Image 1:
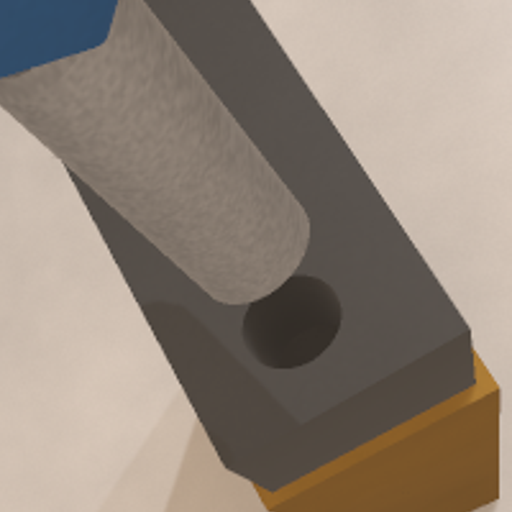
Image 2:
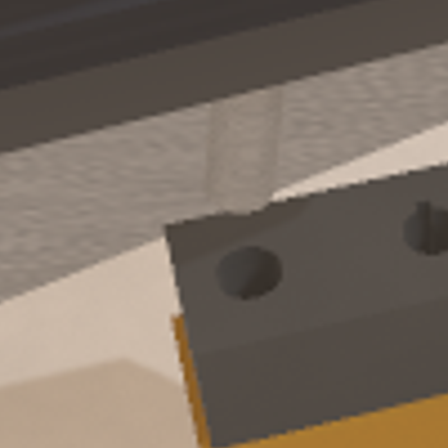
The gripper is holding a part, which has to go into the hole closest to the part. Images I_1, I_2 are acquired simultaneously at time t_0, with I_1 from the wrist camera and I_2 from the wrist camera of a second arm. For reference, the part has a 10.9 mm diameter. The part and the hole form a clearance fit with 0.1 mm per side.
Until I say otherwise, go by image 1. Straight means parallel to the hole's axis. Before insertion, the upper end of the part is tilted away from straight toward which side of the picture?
Left

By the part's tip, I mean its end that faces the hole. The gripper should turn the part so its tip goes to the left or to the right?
So the tip goes to the left.

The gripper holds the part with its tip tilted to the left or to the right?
The tip is tilted to the right.

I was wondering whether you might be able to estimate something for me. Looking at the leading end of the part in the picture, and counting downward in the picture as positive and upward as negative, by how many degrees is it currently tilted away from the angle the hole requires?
+8°

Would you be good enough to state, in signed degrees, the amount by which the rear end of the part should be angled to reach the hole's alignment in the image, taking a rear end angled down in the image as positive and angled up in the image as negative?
+8°

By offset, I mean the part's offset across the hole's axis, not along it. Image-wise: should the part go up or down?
Down

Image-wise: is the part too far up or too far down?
Too far up

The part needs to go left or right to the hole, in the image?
Left

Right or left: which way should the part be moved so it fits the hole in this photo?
left

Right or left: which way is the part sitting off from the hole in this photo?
right
